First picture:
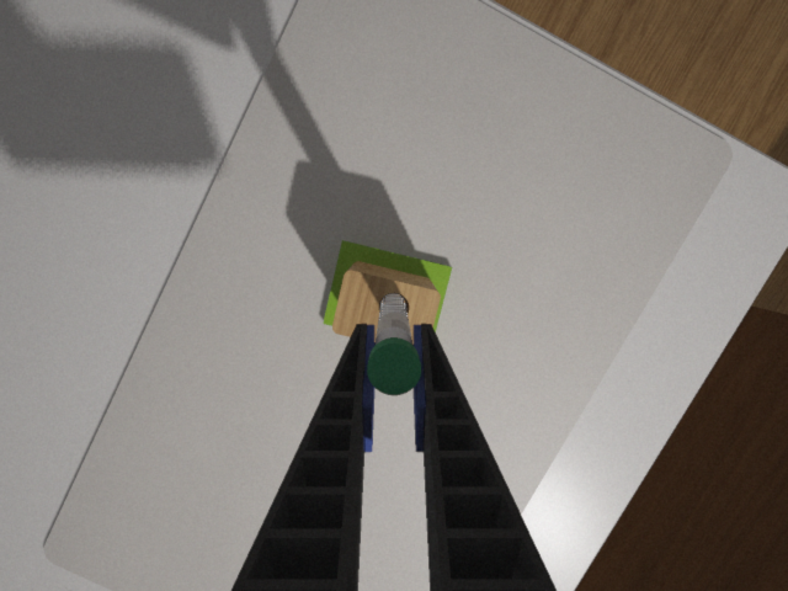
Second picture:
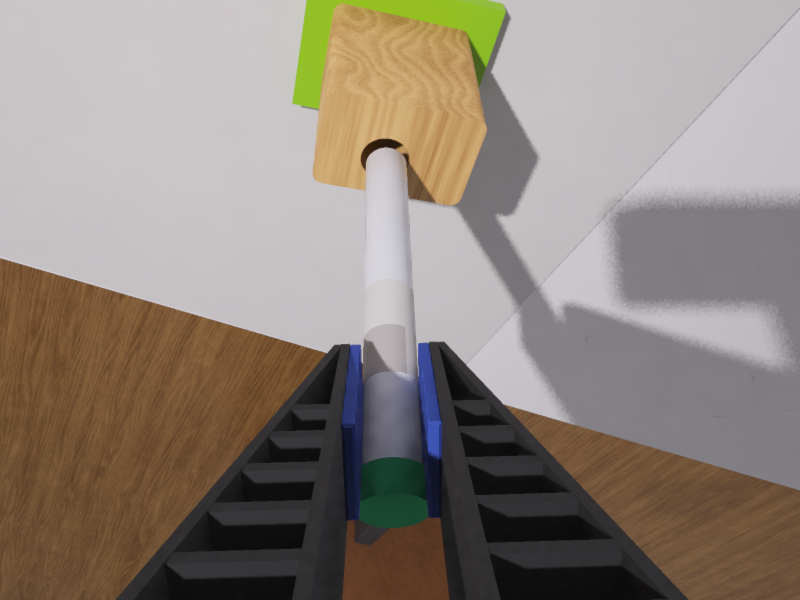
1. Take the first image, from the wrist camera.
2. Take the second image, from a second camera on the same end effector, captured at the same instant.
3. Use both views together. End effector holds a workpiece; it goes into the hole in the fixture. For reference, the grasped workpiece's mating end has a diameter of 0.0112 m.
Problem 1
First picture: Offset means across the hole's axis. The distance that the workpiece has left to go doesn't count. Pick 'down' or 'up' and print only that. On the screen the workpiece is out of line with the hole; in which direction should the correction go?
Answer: down

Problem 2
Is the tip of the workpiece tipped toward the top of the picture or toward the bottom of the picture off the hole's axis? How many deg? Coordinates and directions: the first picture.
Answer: down, 0.2°

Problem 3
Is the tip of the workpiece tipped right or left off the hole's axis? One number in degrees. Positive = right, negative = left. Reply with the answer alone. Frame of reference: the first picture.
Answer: 0.0

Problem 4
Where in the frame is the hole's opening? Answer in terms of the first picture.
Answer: (393, 307)

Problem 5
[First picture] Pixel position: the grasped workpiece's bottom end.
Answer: (393, 305)

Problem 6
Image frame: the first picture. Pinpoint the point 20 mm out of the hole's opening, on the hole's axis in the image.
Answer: (394, 316)

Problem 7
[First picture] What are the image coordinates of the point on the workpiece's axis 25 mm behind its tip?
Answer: (393, 315)

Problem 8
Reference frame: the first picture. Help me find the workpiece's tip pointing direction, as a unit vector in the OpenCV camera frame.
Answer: [0.00, -0.14, 0.99]

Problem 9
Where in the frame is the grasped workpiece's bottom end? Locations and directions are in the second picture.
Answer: (386, 162)

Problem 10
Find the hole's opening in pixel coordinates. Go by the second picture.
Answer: (385, 159)

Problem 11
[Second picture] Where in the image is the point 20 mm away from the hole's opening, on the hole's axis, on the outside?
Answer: (385, 205)

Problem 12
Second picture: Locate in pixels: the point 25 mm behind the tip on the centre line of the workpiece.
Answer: (387, 222)

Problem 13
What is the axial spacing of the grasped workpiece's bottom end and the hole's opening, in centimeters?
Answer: 0.0 cm

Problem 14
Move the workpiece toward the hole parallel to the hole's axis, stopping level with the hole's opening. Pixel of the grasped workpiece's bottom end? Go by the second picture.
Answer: (386, 162)

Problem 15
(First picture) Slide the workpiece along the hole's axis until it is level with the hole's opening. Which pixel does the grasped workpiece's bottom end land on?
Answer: (393, 305)
